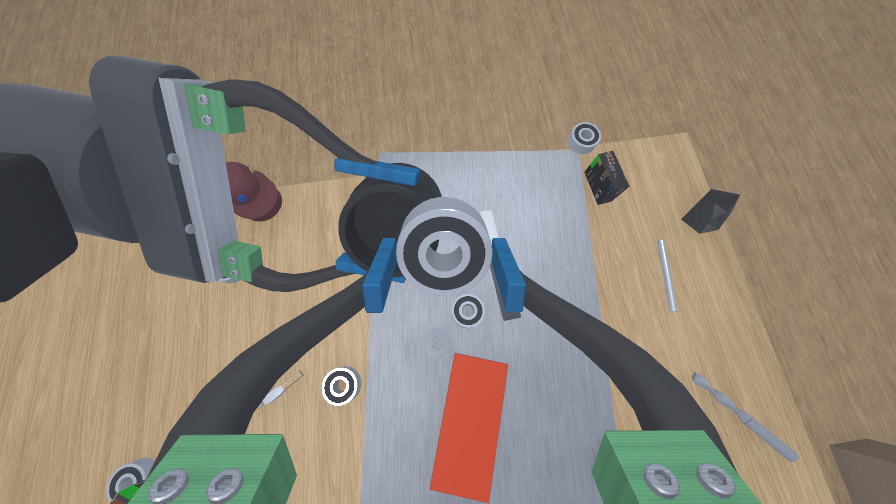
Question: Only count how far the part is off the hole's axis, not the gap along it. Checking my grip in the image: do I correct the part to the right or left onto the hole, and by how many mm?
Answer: Left, 25 mm
